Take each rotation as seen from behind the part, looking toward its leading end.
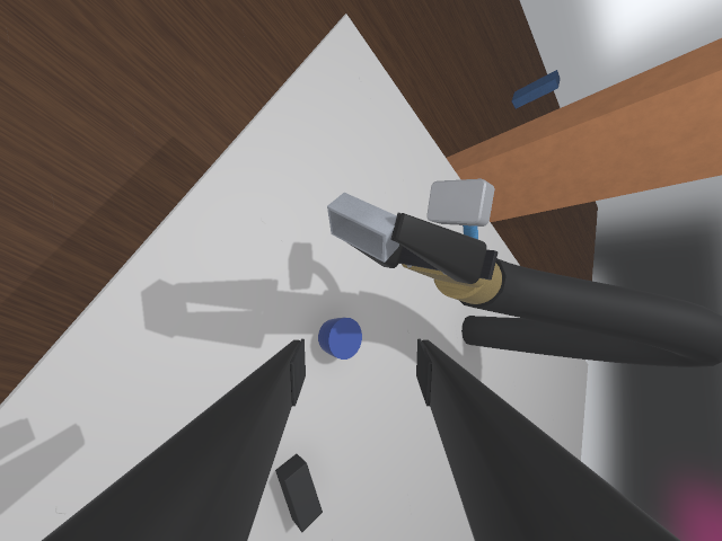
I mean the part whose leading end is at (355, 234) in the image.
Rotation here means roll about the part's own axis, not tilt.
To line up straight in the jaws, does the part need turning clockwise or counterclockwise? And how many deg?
clockwise, 24 degrees
